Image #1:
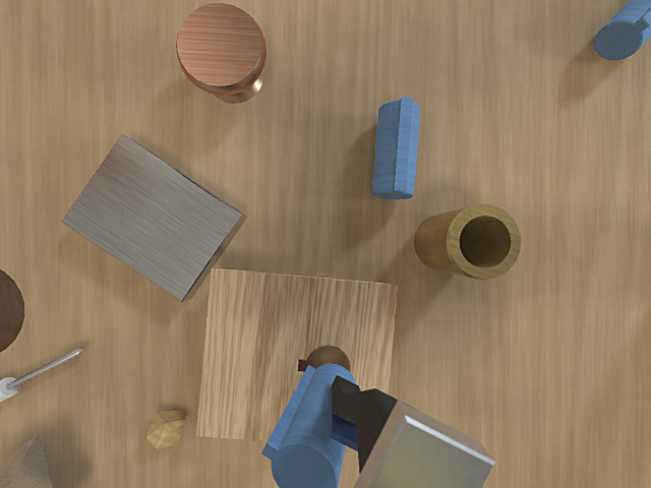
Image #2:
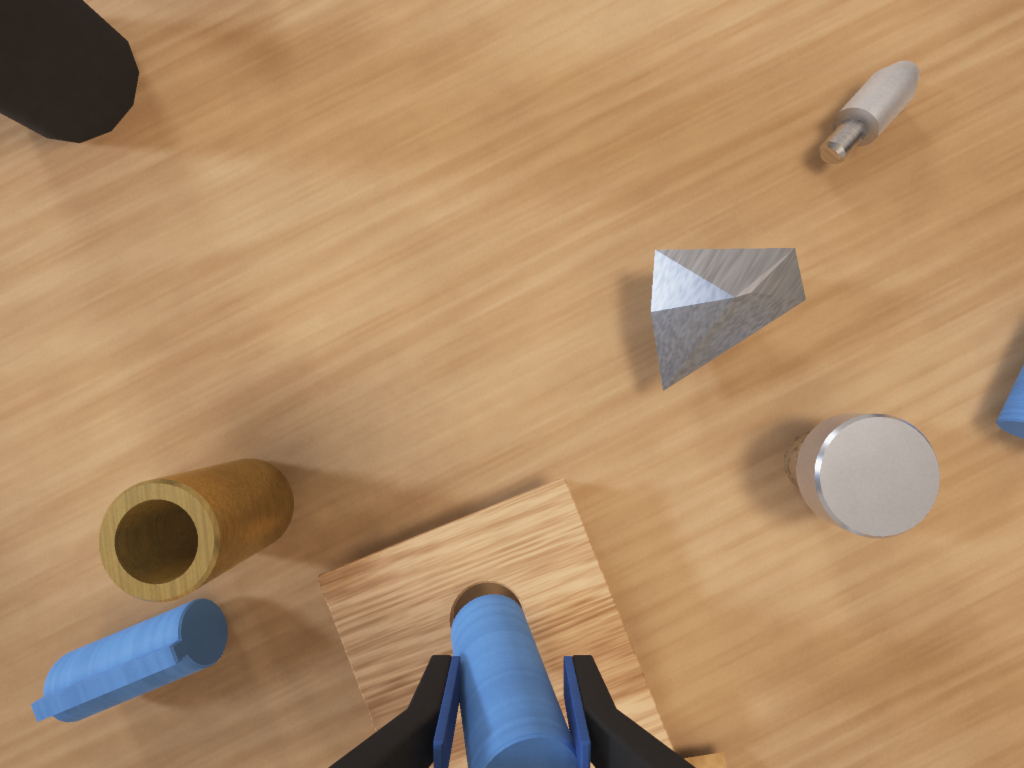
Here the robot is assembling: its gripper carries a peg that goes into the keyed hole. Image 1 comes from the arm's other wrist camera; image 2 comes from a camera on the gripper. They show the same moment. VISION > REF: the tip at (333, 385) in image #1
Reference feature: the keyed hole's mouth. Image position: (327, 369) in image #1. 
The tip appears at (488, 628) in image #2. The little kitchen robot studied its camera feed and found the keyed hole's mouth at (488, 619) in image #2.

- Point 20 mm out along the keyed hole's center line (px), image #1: (328, 387)
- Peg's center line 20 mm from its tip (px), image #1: (323, 413)
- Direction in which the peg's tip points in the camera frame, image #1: [0.22, -0.12, 0.97]
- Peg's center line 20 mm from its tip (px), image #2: (501, 678)
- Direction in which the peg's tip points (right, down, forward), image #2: [-0.21, -0.14, 0.97]
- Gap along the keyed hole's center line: 12.8 mm
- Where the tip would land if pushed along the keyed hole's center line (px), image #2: (491, 609)
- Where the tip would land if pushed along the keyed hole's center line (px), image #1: (332, 373)
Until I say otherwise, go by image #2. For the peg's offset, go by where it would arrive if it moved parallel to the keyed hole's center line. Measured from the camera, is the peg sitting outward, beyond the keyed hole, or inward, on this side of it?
Inward
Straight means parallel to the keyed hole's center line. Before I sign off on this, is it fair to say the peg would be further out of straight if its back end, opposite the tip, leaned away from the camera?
Yes
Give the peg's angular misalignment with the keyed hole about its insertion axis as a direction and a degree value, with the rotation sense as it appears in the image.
clockwise 22 deg
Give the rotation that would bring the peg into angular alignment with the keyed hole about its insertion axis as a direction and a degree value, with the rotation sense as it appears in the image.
anticlockwise 22 deg
